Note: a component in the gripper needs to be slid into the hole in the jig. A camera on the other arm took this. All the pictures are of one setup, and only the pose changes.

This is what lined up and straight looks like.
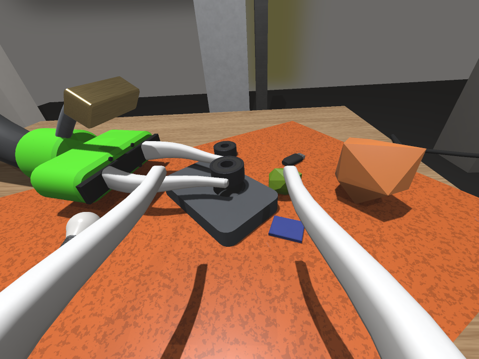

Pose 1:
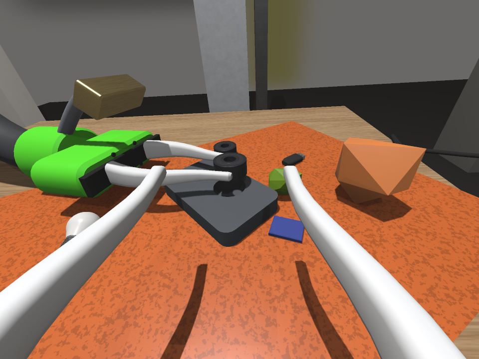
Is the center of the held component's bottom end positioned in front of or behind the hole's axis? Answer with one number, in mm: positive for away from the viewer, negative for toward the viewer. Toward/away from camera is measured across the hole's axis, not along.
+5.8
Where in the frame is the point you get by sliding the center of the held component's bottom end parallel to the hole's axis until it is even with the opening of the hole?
(231, 183)
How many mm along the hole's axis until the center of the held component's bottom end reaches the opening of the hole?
13.2 mm

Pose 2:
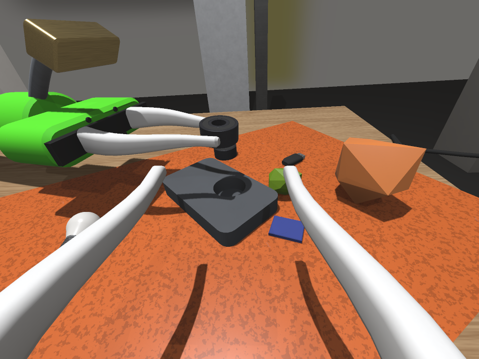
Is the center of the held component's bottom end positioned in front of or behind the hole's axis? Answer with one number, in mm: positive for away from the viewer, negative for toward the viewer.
+1.0
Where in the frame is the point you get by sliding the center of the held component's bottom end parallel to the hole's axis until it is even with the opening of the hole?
(225, 186)
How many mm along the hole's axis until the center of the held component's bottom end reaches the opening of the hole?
54.2 mm

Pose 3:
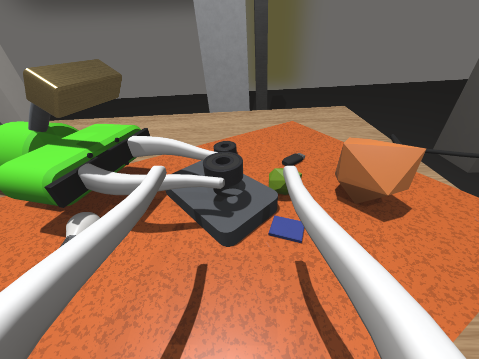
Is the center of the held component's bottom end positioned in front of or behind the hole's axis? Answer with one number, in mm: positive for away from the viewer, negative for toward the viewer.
-21.9
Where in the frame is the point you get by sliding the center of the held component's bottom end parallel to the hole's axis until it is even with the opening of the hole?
(227, 200)
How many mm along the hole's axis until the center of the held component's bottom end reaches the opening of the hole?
28.1 mm

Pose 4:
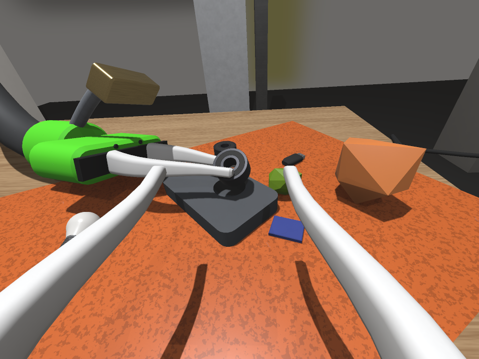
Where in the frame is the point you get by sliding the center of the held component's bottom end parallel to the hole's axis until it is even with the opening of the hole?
(235, 186)
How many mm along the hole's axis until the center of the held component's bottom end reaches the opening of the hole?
19.3 mm

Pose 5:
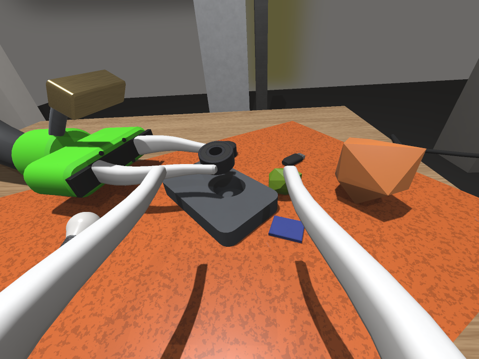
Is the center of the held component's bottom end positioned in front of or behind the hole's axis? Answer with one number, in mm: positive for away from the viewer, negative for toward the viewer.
+6.8
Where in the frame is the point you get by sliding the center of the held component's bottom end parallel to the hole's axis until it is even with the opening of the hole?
(221, 183)
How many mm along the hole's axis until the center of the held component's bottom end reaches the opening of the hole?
25.7 mm

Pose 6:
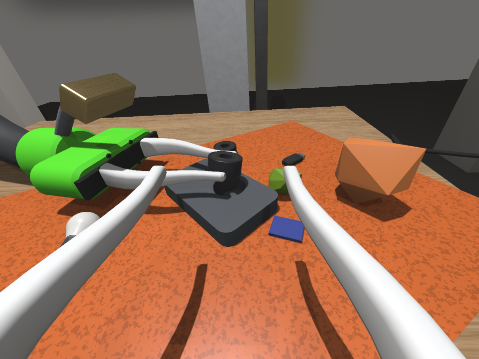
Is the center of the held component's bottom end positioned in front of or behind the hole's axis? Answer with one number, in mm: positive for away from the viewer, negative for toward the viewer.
+2.0
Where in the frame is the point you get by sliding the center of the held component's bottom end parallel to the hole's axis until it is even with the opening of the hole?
(226, 185)
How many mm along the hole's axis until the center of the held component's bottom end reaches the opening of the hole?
18.7 mm

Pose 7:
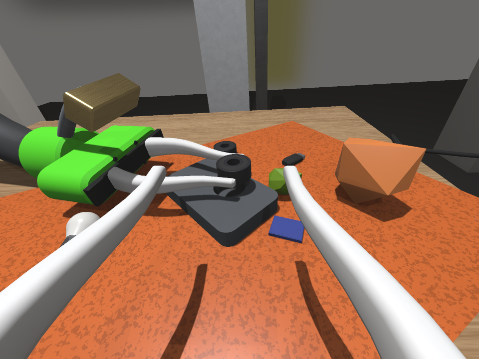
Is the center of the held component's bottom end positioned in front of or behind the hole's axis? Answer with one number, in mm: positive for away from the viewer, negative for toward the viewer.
-2.2
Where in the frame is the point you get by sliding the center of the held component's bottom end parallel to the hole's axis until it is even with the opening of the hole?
(235, 187)
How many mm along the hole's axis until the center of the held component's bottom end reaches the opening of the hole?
14.5 mm
